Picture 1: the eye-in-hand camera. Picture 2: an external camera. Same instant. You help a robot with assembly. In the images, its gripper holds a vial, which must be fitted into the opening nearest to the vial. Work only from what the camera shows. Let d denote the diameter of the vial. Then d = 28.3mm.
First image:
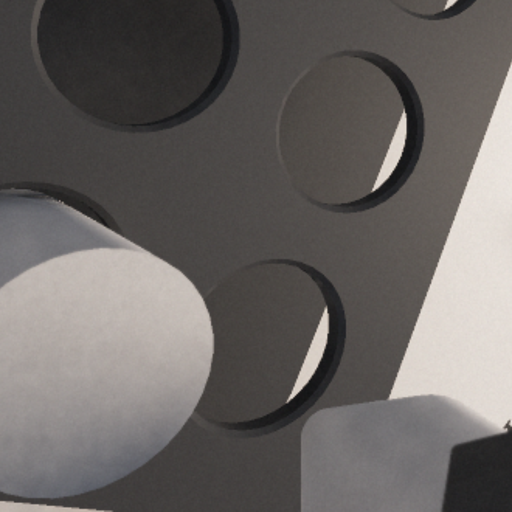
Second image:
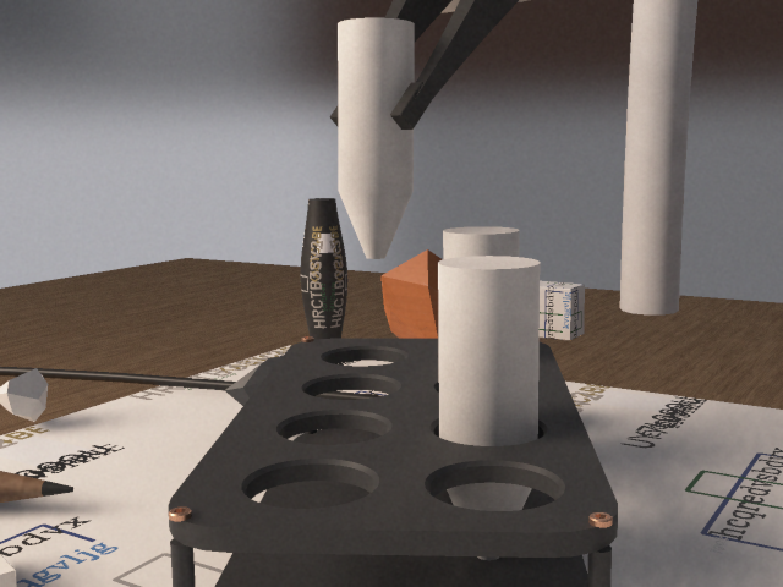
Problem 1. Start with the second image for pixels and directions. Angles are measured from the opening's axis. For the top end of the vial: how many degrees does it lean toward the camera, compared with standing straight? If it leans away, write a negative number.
-2°
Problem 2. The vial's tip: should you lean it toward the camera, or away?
away
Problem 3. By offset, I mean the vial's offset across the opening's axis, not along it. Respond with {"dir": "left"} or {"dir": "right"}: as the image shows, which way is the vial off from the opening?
{"dir": "right"}
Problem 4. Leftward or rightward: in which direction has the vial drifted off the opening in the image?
Rightward
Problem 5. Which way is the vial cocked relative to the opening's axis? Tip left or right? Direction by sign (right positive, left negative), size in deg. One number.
-1
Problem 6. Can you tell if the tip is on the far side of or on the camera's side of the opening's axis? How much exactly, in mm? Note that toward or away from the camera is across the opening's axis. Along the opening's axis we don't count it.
far side, 4.0 mm
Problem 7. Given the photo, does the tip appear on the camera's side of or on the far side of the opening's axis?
far side
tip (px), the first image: (323, 431)
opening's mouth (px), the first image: (265, 347)
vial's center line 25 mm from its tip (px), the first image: (403, 503)
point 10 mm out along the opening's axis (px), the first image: (287, 361)
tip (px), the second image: (375, 258)
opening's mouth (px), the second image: (364, 355)
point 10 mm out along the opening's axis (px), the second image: (363, 330)
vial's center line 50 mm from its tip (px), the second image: (375, 125)
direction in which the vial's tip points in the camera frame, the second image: [0.00, 0.99, 0.12]
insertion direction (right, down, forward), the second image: [0.01, 0.99, 0.17]
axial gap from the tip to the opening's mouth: 37.0 mm
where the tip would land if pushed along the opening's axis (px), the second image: (377, 352)
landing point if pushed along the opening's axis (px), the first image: (233, 365)
